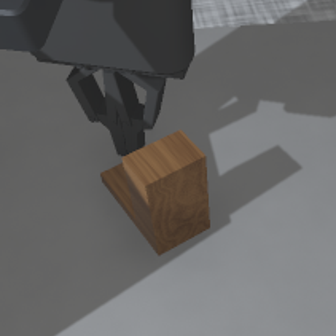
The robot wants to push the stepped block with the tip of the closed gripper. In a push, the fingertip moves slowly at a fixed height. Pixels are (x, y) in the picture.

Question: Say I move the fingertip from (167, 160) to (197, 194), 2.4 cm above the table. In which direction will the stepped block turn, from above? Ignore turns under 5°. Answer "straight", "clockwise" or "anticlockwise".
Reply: clockwise
